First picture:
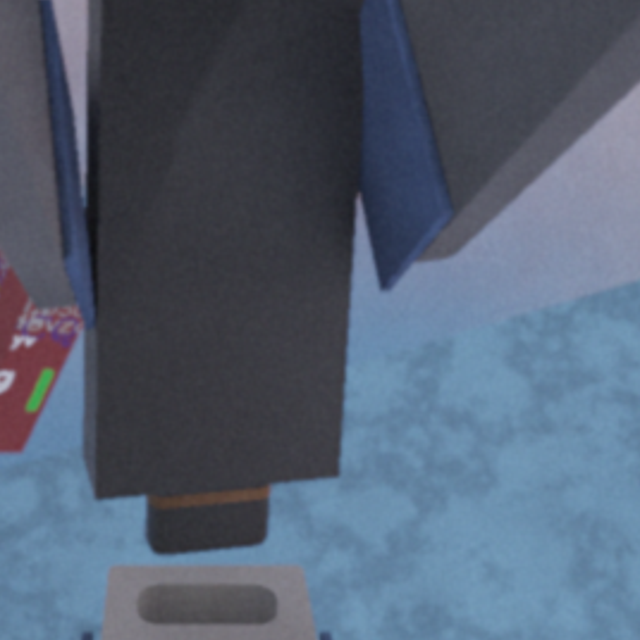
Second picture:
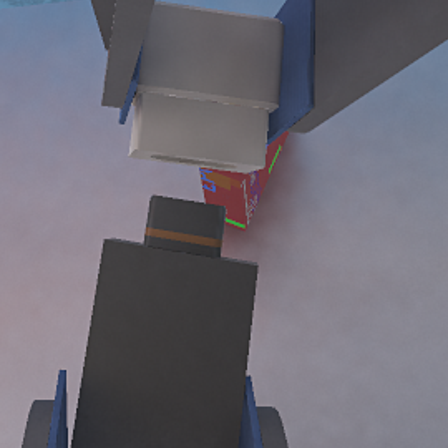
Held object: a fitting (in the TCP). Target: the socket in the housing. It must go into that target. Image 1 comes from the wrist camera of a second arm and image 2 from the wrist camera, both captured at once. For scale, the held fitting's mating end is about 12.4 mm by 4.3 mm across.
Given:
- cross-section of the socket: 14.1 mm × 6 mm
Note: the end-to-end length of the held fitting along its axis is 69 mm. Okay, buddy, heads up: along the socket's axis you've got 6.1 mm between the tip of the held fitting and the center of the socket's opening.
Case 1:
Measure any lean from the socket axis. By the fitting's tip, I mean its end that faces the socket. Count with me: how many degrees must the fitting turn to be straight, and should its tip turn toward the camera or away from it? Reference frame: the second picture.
2 degrees, away from the camera.
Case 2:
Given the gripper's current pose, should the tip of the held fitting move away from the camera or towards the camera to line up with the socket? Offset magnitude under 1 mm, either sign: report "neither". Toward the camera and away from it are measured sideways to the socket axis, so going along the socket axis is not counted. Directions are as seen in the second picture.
towards
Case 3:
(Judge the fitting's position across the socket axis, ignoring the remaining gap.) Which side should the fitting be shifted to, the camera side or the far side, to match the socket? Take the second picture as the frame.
The camera side, 2 mm.
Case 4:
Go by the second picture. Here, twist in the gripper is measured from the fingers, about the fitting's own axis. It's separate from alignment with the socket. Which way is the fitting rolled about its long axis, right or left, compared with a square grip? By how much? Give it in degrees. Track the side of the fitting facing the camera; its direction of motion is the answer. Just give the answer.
left, 8°
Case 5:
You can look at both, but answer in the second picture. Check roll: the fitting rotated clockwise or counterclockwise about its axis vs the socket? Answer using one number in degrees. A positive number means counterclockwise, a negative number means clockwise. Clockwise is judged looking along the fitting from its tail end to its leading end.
+13
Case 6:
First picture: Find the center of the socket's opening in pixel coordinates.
(207, 603)
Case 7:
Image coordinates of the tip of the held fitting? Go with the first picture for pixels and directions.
(206, 539)
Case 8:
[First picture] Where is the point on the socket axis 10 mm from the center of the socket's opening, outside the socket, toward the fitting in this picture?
(208, 515)
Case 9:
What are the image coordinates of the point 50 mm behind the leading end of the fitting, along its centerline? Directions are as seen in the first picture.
(224, 41)
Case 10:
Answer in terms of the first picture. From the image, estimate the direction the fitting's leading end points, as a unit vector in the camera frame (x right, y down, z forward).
[-0.03, 0.98, 0.19]
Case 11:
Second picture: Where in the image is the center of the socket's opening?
(193, 162)
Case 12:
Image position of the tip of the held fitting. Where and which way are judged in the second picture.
(188, 200)
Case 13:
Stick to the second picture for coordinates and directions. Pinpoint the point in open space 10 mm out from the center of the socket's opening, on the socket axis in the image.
(187, 225)
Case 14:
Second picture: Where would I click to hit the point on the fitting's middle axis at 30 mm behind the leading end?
(161, 399)
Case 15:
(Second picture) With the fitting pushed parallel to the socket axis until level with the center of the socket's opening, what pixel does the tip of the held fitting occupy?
(192, 163)
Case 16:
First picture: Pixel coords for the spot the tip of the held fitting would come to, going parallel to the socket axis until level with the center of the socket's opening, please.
(206, 591)
